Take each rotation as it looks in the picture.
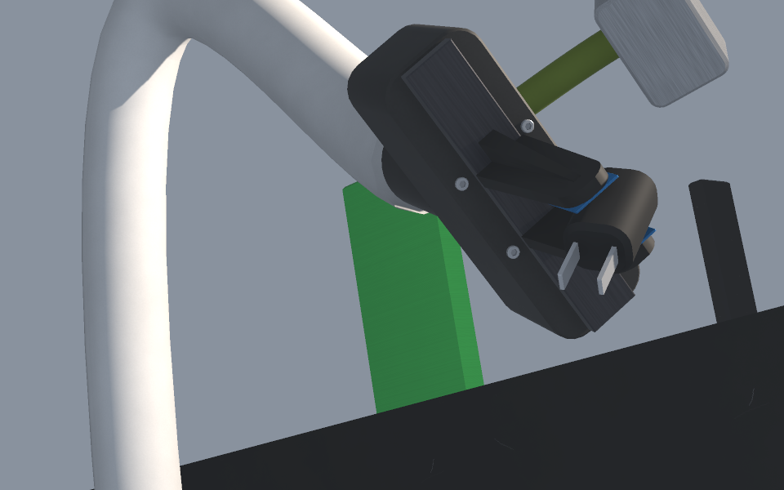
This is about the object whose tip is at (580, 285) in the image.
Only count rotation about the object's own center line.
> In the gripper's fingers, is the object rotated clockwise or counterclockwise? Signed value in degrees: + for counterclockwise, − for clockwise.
-27
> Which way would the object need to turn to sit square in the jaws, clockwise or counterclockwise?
counterclockwise
